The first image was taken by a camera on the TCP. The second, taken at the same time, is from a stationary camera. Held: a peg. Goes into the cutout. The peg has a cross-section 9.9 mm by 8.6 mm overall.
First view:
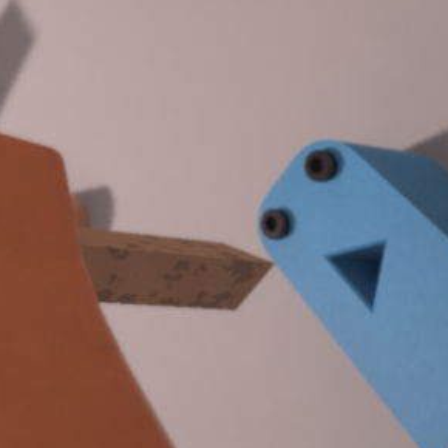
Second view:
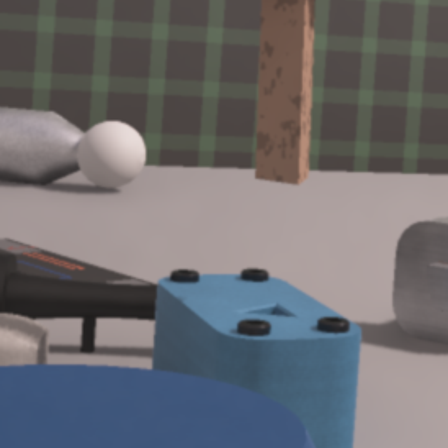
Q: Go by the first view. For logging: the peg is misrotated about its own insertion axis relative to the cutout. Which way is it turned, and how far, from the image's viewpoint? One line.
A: clockwise 30 degrees
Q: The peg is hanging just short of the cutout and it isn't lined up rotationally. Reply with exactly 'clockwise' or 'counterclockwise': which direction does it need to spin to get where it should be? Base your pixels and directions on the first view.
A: counterclockwise
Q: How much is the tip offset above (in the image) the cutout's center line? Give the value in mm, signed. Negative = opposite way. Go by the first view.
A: -1
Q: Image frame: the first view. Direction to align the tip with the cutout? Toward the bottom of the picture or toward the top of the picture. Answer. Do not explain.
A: Up
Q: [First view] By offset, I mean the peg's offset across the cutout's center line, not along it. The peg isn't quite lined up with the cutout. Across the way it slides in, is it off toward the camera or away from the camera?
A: away
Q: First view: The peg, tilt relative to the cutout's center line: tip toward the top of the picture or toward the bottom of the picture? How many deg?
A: 2 degrees down
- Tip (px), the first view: x=243, y=271
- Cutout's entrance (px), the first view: x=359, y=268
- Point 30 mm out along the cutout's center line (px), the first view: x=211, y=261
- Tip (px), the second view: x=287, y=180
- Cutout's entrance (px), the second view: x=268, y=310
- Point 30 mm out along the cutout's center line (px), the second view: x=280, y=139
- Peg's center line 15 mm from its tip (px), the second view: x=290, y=94
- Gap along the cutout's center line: 23 mm
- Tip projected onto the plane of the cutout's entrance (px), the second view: x=278, y=310
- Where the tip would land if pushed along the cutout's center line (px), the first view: x=353, y=276
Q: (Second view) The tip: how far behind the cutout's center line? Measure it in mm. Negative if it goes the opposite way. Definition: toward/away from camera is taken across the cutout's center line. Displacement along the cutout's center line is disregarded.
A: 1
